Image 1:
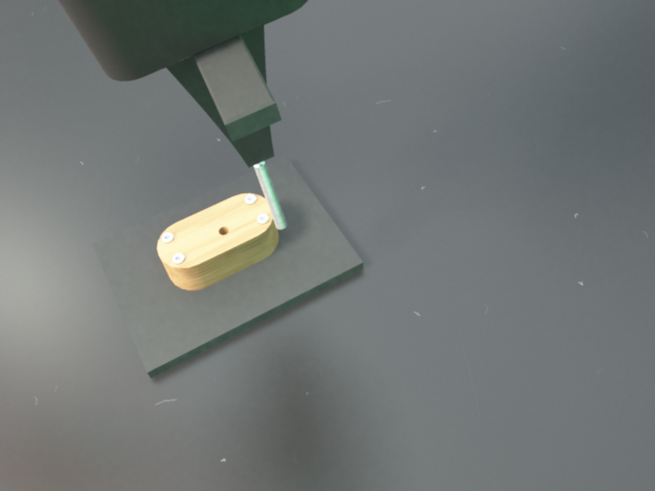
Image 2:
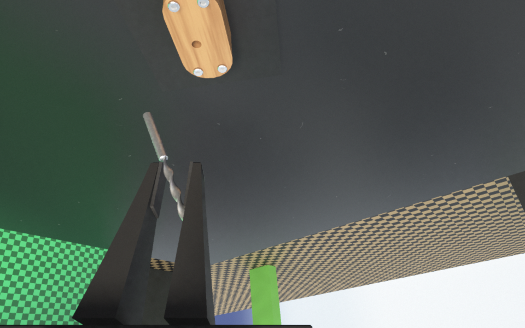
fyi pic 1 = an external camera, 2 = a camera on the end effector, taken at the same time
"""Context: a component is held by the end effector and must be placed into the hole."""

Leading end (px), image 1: (282, 226)
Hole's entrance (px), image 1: (223, 230)
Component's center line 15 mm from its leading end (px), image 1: (268, 188)
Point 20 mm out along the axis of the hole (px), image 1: (212, 195)
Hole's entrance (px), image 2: (196, 44)
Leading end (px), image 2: (147, 114)
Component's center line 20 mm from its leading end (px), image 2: (160, 150)
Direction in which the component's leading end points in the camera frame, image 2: [-0.42, -0.76, 0.49]
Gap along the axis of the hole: 20.4 mm
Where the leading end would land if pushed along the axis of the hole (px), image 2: (150, 77)
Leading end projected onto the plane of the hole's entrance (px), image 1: (289, 261)
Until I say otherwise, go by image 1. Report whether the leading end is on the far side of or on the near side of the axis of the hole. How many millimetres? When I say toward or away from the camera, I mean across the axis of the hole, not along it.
20.5 mm to the near side
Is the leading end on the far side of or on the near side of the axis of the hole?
Near side
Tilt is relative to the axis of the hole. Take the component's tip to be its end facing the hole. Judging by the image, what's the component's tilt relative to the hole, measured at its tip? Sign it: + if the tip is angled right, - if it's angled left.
5.6°
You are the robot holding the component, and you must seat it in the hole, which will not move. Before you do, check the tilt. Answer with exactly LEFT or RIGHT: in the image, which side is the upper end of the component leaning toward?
LEFT
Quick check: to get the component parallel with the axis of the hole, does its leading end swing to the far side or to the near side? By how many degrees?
19.4° to the far side
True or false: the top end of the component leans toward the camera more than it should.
False
